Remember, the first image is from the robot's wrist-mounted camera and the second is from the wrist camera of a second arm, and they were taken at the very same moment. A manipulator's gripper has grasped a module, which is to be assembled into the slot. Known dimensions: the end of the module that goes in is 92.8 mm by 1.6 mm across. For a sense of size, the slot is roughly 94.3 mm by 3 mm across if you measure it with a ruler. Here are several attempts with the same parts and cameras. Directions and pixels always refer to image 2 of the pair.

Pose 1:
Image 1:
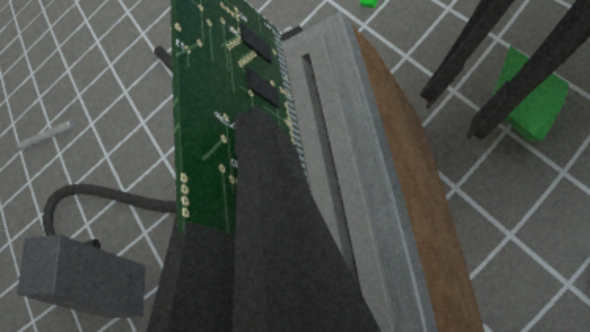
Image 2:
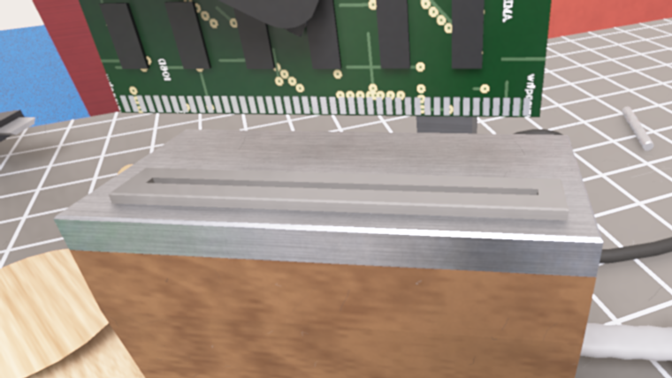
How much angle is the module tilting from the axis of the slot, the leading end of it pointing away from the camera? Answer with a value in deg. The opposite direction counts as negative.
0

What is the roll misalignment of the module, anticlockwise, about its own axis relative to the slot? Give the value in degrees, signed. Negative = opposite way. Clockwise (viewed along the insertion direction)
0

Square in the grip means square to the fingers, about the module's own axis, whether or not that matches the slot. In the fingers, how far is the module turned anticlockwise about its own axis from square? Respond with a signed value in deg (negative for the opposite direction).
-21
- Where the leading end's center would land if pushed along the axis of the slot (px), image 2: (330, 186)

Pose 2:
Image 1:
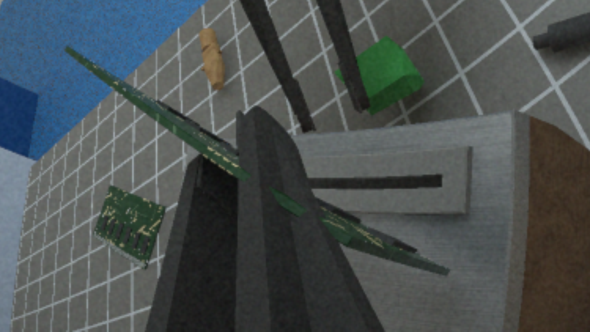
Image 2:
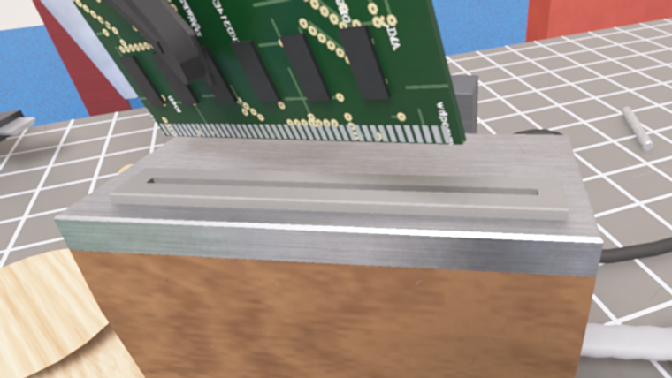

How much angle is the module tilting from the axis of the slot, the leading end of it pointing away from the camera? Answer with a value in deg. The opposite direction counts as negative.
3

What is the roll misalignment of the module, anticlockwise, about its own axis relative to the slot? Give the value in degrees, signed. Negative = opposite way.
-22

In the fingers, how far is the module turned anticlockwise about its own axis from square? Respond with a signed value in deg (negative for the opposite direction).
23
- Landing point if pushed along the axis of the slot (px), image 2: (292, 180)
